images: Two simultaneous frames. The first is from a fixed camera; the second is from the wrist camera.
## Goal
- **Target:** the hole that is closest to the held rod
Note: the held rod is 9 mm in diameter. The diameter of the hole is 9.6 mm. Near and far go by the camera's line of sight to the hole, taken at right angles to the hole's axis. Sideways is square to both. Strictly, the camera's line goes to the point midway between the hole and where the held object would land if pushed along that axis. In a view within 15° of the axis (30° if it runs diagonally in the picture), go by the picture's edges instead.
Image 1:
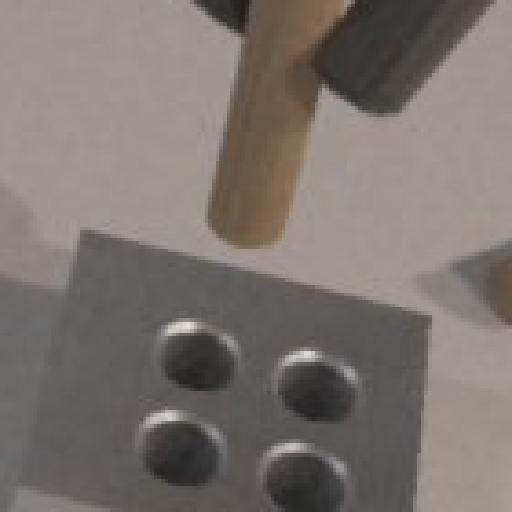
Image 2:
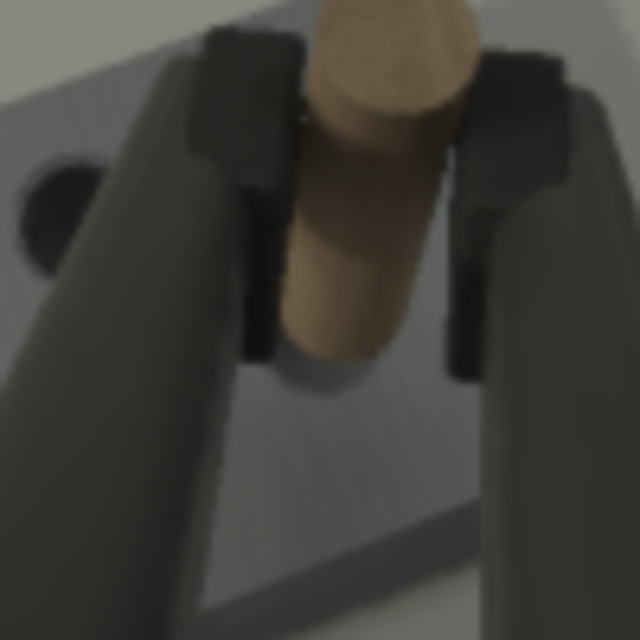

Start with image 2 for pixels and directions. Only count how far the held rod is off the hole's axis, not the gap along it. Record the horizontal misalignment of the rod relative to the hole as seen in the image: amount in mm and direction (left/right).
0.9 mm right
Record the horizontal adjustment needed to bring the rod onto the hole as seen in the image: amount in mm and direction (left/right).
0.9 mm left
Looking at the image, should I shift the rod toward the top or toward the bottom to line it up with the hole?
Shift it toward the top of the image.
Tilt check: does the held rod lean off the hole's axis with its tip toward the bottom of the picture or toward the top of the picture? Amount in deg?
4° down
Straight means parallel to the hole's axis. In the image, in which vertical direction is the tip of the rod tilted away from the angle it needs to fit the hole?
Down
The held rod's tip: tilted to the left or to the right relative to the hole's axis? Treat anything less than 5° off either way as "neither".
neither
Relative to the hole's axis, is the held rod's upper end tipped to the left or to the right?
right
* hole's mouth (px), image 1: (198, 356)
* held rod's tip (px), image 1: (245, 218)
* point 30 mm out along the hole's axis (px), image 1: (256, 185)
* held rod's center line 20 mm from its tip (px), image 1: (274, 96)
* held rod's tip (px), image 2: (342, 297)
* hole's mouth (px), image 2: (321, 324)
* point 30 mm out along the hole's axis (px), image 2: (331, 205)
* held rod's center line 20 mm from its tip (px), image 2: (366, 186)
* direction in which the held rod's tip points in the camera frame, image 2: [-0.06, 0.54, 0.84]
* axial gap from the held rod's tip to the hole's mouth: 20.9 mm
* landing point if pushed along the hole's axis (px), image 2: (334, 372)
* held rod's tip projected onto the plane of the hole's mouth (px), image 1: (206, 335)
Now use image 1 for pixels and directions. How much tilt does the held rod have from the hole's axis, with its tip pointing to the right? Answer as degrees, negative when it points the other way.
4
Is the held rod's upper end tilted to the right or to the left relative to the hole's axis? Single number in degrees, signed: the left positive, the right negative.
4
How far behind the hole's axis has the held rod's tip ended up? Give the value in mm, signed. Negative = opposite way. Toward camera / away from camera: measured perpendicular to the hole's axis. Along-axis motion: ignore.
3.8
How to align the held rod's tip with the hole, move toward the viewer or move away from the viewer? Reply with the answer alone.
toward
